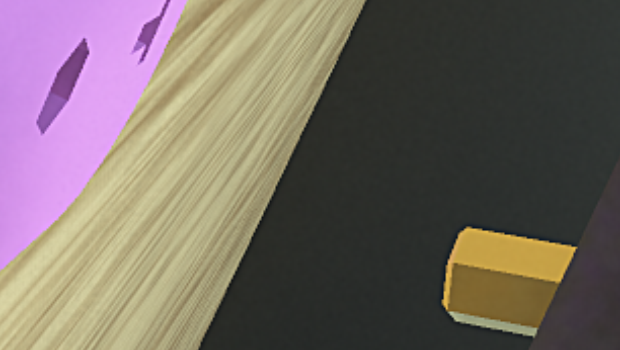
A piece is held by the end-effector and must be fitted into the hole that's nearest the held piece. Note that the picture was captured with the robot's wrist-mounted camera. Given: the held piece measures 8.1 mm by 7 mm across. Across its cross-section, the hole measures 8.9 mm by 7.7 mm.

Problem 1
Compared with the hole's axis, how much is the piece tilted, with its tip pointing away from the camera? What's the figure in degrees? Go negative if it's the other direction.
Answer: 19
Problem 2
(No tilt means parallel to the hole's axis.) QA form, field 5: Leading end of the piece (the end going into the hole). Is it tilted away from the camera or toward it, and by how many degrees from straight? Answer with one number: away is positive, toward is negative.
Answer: 19°
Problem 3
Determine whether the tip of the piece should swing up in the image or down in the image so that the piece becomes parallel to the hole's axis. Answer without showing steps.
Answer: Up
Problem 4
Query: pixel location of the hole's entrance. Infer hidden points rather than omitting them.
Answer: (63, 86)
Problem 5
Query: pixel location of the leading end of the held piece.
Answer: (454, 273)
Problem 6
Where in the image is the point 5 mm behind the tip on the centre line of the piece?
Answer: (513, 284)
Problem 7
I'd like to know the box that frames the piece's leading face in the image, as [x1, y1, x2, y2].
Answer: [443, 235, 465, 311]
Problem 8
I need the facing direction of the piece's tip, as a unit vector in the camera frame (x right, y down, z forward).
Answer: [-0.97, -0.17, 0.20]
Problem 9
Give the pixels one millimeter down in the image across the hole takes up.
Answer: 12.8
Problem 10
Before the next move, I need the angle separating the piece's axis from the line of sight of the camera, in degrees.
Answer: 78
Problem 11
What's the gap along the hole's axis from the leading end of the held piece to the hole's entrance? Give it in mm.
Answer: 34.4 mm
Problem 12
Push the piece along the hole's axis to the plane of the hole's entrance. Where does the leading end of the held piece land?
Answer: (67, 84)
